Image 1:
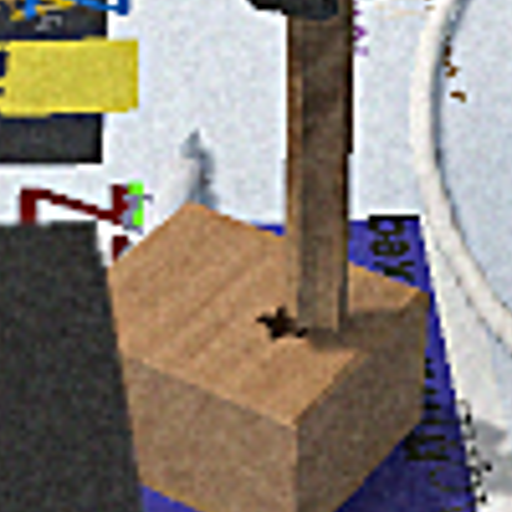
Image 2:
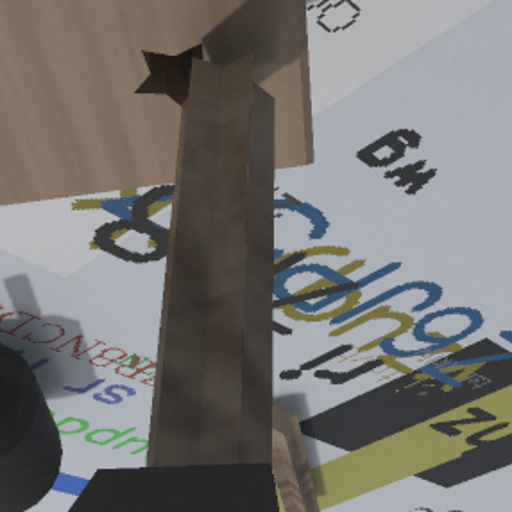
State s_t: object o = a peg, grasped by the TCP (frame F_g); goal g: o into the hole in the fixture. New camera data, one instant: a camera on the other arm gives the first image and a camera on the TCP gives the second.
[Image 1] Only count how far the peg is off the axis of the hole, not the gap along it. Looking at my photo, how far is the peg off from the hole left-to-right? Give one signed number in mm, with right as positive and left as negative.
+4.4 mm
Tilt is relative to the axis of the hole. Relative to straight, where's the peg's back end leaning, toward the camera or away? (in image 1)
It's leaning away from the camera.
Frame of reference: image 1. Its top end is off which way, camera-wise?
Away from the camera.
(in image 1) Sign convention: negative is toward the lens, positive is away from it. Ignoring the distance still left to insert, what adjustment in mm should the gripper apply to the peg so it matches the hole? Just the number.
2.3
